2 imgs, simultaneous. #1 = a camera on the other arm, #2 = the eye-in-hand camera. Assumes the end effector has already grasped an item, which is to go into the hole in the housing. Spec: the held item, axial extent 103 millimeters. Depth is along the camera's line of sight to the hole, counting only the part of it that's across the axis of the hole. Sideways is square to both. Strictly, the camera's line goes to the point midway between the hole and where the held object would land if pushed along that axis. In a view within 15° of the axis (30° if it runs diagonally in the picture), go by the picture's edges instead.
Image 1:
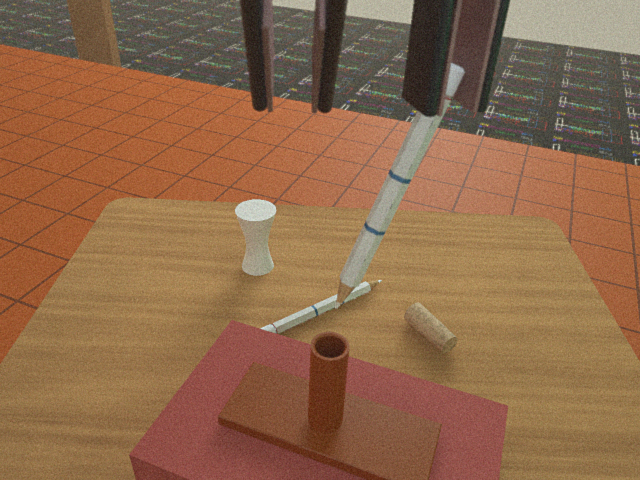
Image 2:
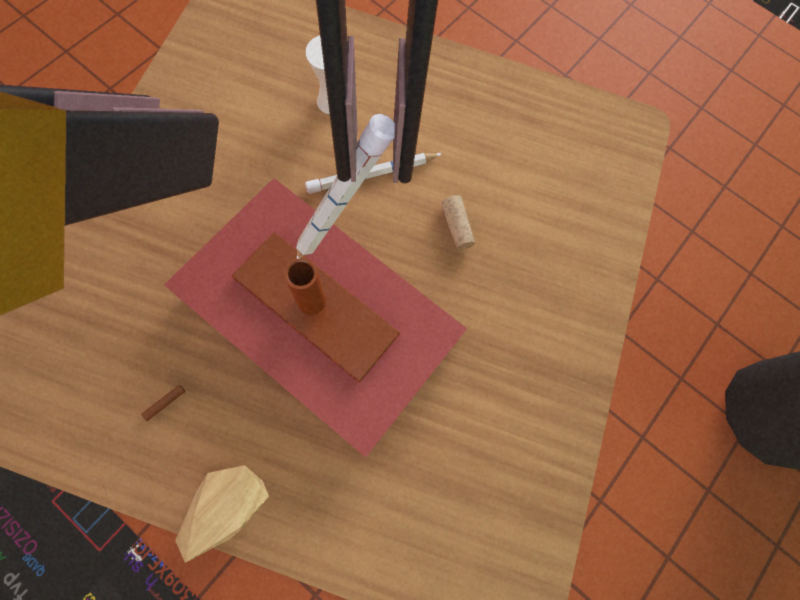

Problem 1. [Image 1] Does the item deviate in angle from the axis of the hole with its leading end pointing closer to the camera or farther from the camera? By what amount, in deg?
11° closer
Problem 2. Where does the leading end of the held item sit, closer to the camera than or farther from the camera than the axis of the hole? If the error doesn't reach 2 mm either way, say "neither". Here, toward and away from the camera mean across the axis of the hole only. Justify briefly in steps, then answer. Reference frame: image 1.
Image 1: leading end at (336, 307), hole at (330, 345)
Image 2: leading end at (297, 257), hole at (300, 273)
Let g be the gap along the axis, d the offset away from image 1's camera, and s the offset to the right in image 1
s ≈ 1.4 mm
In image 1 it looks 15.2 mm out along the axis: 0.7 g + 0.72 d = 15.2
In image 2 it looks 1.4 mm across the axis (right is positive): 0.7 d + 0.71 s = 1.4
Solving: g = 21.1 mm, d = 0.6 mm
So: neither
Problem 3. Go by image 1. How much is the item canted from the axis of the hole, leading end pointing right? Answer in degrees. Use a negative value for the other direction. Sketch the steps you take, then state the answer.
Leading end at (336, 307)
50 mm back along its center line: (387, 201)
If it were straight, that would be at (343, 203)
The difference has a component of 45.0 px right
At about 2.75 px/mm, that's 45.0 / 2.75 = 16.4 mm
Its top leans asin(16.4 / 50) = 19° that way, so its leading end points left
So: -19
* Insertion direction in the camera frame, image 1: [-0.04, 0.82, 0.57]
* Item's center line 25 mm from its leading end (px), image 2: (312, 235)
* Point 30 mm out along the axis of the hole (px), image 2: (291, 250)
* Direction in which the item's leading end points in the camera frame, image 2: [-0.42, 0.31, 0.85]
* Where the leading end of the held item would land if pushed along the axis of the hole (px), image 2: (303, 273)
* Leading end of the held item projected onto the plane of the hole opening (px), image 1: (333, 344)
